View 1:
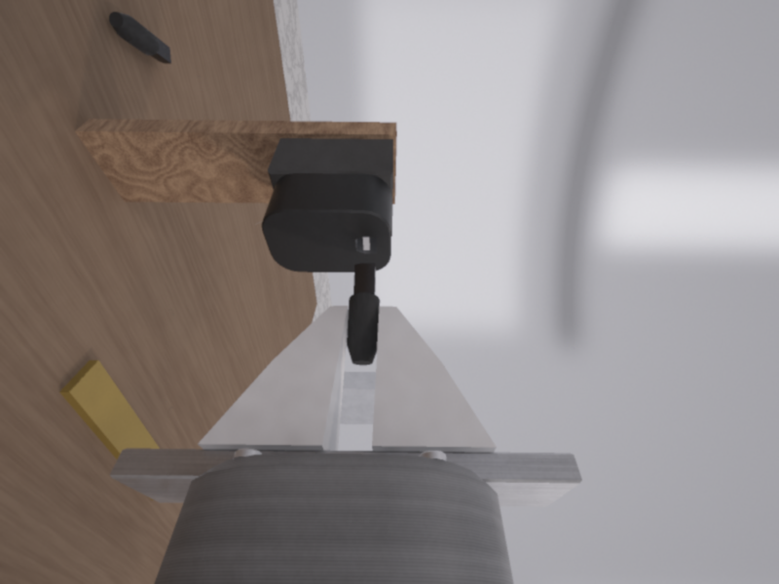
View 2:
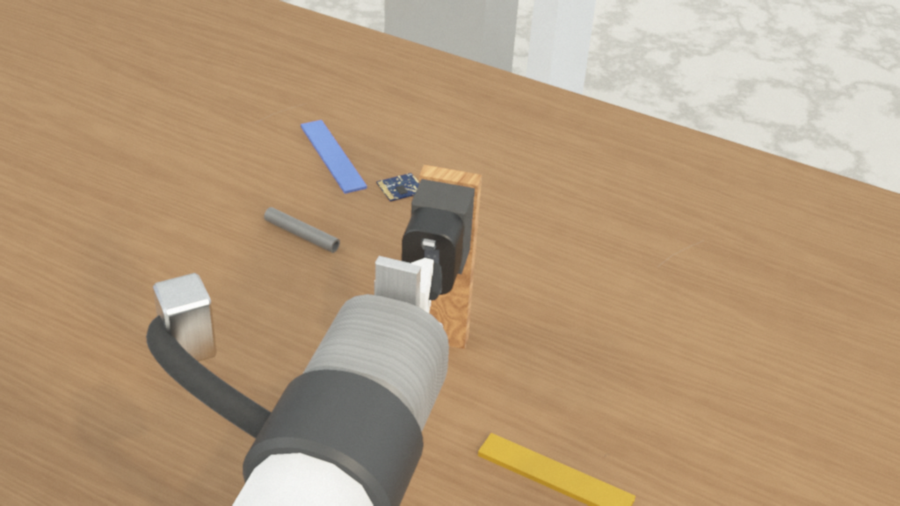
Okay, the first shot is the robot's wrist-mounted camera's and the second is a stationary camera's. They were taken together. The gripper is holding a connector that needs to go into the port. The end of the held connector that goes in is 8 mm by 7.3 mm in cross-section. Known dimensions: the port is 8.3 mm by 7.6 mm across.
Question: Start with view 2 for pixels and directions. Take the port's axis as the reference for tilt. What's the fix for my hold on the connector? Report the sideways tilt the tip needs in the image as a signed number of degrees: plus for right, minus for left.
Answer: 14°
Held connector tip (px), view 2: (431, 254)
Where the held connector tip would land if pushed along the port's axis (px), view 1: (366, 252)
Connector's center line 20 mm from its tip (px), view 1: (363, 320)
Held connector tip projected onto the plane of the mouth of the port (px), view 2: (434, 246)
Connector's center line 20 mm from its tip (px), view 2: (431, 278)
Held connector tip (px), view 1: (365, 267)
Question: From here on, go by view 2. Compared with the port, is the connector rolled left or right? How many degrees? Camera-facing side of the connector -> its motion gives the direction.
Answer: 0°
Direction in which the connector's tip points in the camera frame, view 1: [0.00, -0.91, 0.41]
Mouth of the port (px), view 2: (428, 244)
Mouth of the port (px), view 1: (366, 245)
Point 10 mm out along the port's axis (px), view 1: (364, 265)
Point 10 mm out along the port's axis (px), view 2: (424, 255)
